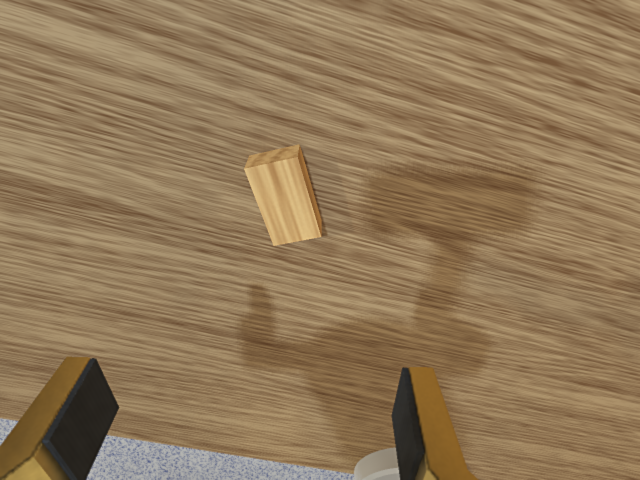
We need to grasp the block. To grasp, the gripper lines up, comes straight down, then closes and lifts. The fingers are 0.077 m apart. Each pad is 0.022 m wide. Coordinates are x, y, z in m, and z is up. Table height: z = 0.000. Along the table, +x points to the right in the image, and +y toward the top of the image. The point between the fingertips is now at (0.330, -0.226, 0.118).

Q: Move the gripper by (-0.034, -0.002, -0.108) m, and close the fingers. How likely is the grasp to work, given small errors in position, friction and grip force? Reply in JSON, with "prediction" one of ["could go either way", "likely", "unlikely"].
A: {"prediction": "unlikely"}

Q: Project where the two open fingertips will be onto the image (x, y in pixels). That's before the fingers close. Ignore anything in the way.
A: (139, 191) and (295, 196)

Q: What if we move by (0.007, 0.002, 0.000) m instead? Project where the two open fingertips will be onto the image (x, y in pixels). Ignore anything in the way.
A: (133, 378) and (424, 387)

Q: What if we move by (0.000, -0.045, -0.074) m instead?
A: (206, 305) and (365, 309)

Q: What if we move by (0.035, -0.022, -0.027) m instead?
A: (260, 354) and (478, 361)

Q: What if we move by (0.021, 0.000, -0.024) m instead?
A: (208, 317) and (451, 324)

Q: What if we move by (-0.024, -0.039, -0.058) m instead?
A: (141, 320) and (314, 325)

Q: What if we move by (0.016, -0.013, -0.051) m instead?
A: (219, 289) and (416, 295)

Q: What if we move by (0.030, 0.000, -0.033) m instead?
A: (243, 298) and (474, 305)
